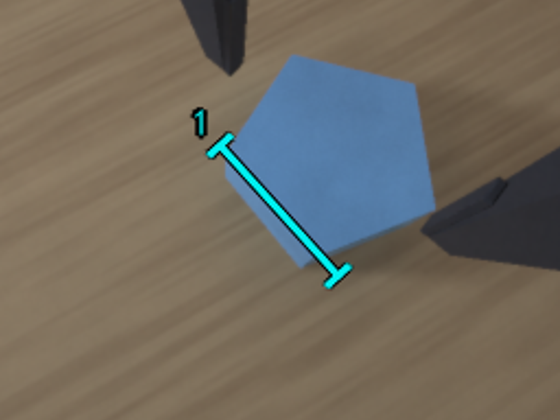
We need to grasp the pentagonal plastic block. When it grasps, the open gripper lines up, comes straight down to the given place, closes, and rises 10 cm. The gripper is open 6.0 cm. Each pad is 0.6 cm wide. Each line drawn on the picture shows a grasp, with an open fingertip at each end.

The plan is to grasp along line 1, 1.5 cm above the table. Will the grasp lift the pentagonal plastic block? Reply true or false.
true
